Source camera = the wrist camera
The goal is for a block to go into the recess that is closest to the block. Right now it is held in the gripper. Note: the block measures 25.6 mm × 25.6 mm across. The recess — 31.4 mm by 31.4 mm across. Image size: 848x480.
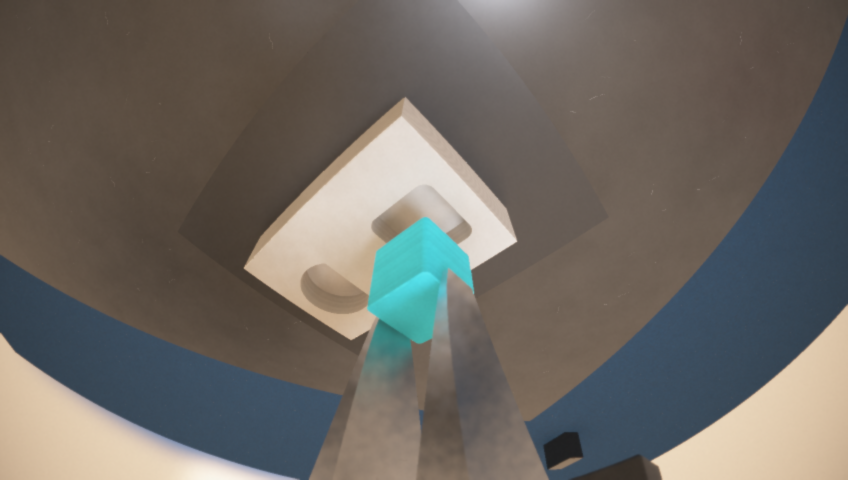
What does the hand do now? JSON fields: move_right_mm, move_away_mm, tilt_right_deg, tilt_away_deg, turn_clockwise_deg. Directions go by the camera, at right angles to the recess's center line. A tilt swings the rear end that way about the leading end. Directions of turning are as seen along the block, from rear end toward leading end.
{"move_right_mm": -0.4, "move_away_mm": -1.7, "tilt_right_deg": 0, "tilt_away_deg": 0, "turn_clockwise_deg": 0}
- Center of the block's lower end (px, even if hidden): (422, 254)
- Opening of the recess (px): (421, 229)
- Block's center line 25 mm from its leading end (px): (422, 306)
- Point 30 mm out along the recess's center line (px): (421, 282)
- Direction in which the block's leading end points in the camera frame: [0.00, -0.62, 0.79]
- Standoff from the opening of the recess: 14 mm
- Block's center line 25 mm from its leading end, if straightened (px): (422, 305)
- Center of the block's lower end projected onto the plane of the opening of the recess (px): (422, 232)
